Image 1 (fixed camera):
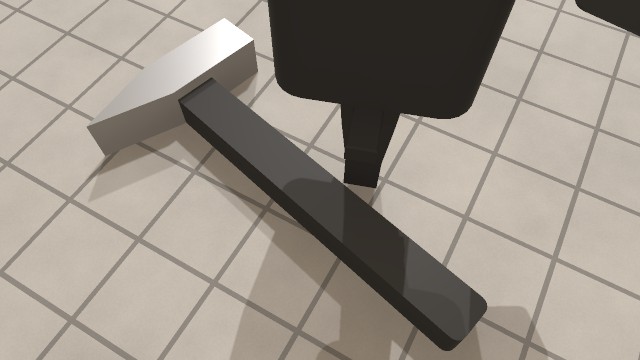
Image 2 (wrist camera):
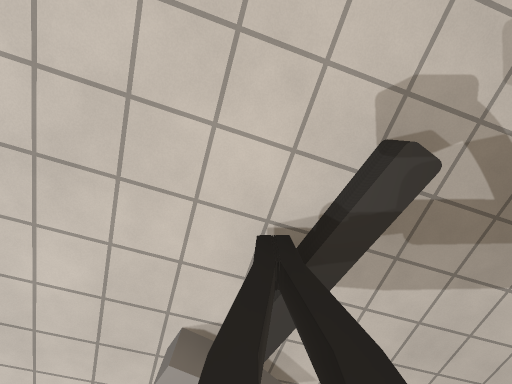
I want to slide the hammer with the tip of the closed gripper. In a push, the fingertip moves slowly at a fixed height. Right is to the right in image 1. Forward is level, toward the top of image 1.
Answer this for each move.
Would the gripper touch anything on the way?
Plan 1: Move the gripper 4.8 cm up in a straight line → No
